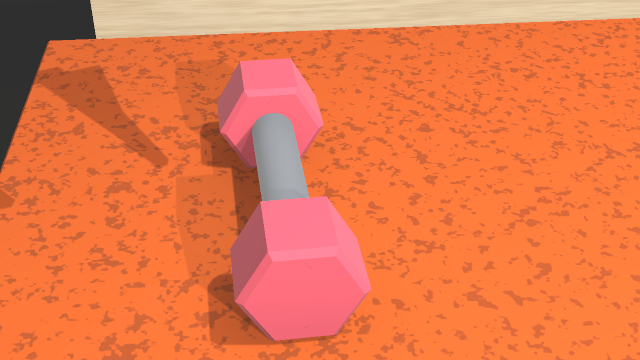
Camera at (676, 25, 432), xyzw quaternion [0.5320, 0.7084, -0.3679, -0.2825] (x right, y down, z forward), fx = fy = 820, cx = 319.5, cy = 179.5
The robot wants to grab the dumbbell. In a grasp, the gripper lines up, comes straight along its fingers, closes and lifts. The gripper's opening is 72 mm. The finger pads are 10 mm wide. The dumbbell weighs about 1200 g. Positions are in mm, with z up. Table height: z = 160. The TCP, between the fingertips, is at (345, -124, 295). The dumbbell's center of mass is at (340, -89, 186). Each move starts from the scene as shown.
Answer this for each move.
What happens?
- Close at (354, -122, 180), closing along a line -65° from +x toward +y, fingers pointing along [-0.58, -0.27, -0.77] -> A finger hits the dumbbell on the way in.
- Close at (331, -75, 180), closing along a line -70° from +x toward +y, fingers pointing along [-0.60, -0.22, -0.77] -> It's held firmly, and lifts cleanly.
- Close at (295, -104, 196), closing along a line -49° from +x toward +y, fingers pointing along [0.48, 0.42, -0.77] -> It slips out of the fingers as they lift.
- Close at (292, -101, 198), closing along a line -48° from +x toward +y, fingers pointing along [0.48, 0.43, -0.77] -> It slips out of the fingers as they lift.
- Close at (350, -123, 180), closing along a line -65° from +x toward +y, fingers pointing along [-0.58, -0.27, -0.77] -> A finger hits the dumbbell on the way in.
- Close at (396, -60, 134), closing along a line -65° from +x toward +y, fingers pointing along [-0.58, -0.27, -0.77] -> A finger hits the table on the way in.
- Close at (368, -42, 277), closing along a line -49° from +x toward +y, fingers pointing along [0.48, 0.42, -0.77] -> The fingers miss it, and close on air.
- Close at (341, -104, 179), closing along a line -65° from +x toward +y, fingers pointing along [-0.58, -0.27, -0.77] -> It's held firmly, and lifts cleanly.
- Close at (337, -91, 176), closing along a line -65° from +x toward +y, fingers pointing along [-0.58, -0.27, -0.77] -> It's held firmly, and lifts cleanly.
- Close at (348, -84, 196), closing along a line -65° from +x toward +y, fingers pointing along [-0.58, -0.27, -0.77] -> It slips out of the fingers as they lift.
